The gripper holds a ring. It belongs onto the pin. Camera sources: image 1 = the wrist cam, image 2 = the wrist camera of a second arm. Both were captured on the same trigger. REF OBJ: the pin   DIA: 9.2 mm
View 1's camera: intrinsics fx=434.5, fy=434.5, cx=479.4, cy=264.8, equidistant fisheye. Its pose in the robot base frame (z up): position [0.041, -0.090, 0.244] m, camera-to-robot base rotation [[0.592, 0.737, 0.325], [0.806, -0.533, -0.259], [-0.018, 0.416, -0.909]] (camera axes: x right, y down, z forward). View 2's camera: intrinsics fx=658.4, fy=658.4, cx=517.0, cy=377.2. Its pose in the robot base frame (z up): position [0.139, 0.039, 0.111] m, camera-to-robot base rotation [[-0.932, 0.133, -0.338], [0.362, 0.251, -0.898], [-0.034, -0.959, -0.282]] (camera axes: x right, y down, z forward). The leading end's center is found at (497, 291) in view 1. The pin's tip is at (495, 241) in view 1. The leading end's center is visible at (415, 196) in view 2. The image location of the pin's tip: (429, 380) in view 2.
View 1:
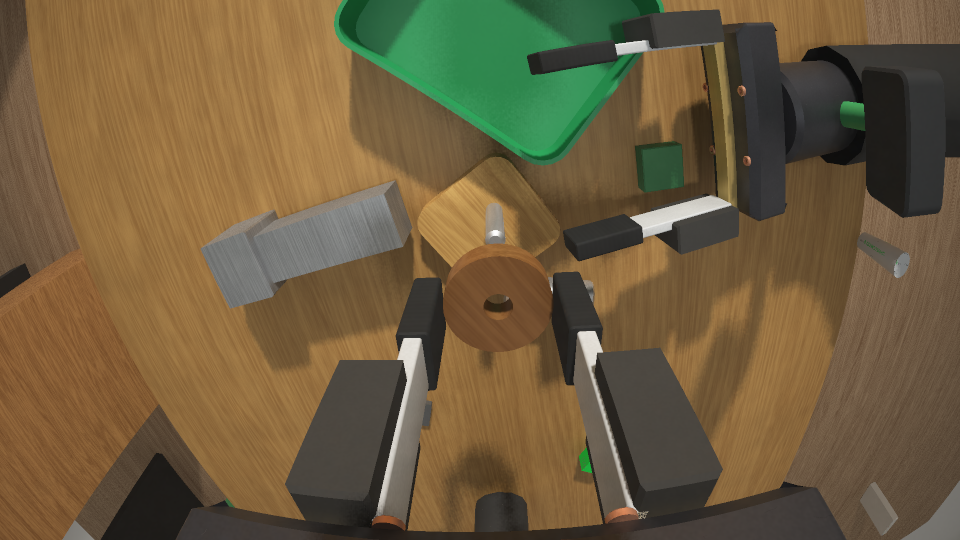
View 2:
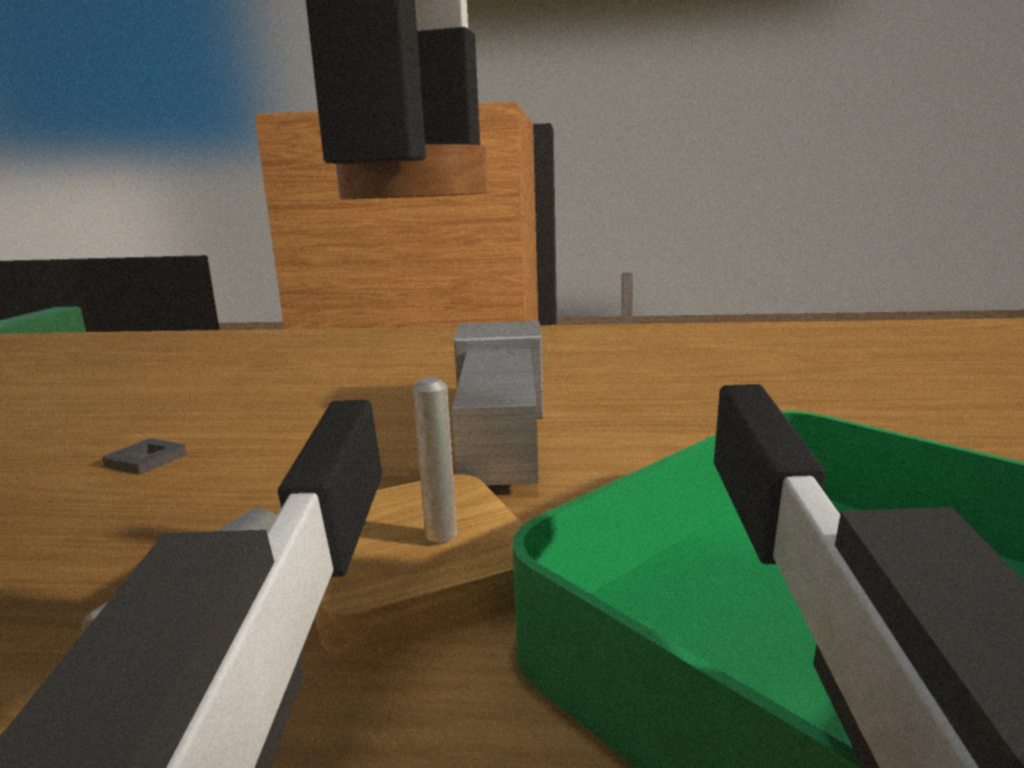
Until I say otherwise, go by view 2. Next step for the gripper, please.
It's lined up and straight, so push it straight on.
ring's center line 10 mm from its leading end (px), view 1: (498, 305)
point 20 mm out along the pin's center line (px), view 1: (496, 259)
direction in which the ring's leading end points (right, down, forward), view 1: [0.02, -0.42, 0.91]
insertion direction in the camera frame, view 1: [0.02, -0.42, 0.91]
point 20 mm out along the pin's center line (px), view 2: (423, 306)
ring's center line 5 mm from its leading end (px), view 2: (413, 175)
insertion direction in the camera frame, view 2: [0.03, 0.96, 0.28]
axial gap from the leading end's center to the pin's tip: 47.9 mm
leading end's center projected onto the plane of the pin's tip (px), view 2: (429, 380)
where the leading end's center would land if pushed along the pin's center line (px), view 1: (495, 241)
